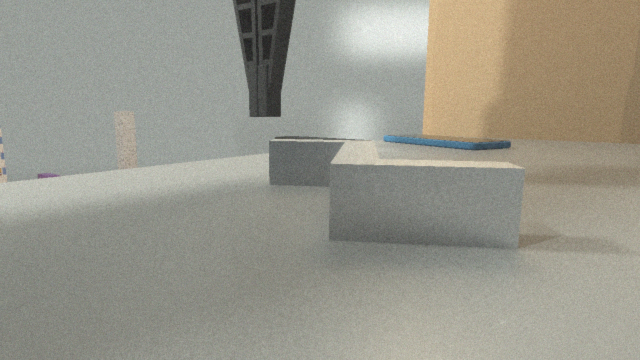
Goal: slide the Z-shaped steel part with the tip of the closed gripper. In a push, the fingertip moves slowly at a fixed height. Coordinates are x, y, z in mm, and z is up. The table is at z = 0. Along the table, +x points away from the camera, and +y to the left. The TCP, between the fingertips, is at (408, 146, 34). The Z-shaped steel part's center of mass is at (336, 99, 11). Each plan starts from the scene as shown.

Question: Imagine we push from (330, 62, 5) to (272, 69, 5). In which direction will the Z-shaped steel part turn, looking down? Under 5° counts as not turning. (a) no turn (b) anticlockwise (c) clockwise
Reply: c

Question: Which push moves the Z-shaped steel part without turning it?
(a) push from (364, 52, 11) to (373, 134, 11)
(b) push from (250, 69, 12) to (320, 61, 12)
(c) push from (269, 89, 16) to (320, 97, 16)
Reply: (c)

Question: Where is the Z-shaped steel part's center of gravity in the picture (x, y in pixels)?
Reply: (357, 176)

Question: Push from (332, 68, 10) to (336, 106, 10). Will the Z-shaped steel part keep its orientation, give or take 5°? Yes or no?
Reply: Yes

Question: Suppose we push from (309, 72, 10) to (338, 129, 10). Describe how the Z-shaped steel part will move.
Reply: It slides, and turns clockwise by about 40° (seen from above).

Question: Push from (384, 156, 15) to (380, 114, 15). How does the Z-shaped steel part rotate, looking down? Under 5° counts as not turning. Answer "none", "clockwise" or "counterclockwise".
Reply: clockwise

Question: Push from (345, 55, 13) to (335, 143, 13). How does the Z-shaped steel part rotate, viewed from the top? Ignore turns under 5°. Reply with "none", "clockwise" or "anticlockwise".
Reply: anticlockwise

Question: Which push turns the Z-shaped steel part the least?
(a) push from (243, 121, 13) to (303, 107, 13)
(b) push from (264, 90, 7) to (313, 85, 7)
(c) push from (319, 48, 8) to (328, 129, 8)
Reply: (a)

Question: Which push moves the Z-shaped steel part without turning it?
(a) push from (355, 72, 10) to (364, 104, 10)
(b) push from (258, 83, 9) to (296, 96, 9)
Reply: (b)
